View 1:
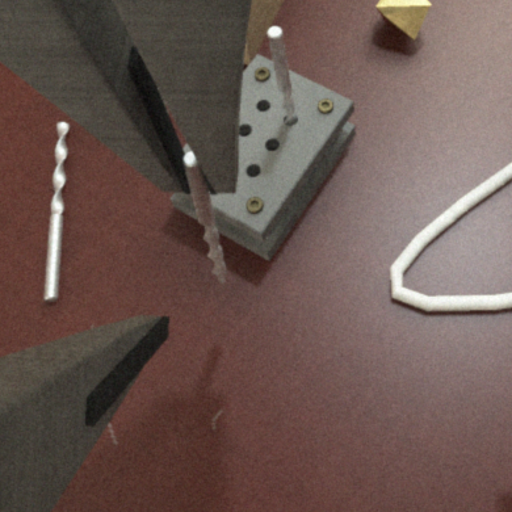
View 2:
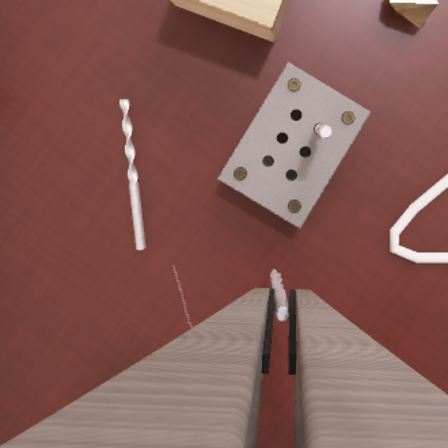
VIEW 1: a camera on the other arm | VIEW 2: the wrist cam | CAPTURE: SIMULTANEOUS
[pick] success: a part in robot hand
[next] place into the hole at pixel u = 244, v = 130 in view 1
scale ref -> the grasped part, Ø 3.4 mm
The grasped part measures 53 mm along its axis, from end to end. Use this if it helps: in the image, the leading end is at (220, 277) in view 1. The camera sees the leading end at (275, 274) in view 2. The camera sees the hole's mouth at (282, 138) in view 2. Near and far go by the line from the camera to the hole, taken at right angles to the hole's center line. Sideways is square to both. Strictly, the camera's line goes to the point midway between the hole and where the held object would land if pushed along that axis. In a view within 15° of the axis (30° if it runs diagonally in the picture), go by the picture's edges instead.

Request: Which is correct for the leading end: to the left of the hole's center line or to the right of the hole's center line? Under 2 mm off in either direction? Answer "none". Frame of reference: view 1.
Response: left
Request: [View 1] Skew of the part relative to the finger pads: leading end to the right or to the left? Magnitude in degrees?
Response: left, 3 degrees
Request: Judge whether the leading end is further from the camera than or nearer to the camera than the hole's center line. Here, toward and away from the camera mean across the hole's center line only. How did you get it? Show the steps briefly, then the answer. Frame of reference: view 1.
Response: Leading end at (220, 277), hole at (244, 130)
Gap along the axis ≈ 6.1 mm
Pushed straight in, it lands at (225, 286)
Its miss has a component of 139.3 px nearer to the camera
Scale that way ≈ 3.56 px/mm
Offset = 139.3 / 3.56 = 39.1 mm
Answer: nearer
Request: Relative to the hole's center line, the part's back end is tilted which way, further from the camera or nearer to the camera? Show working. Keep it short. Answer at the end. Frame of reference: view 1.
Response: If it were straight, the part would be seen about 22° from end-on
It's seen about 25° from end-on
Its back end leans 25 - 22 = 3° further from the camera, so its leading end points nearer to the camera
Answer: further
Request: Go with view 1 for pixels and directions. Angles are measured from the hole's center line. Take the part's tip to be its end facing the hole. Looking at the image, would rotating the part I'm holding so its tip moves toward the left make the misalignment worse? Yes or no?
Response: Yes
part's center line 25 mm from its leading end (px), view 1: (208, 228)
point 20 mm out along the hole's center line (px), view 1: (233, 89)
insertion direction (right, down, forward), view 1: [0.00, 0.52, 0.85]
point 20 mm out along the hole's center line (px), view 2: (281, 140)
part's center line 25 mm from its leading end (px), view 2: (278, 290)
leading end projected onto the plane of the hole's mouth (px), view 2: (275, 269)
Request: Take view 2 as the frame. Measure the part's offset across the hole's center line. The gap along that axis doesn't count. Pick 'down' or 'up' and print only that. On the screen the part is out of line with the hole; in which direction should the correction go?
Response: up
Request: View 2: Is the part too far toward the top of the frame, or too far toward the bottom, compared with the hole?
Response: Too far toward the bottom
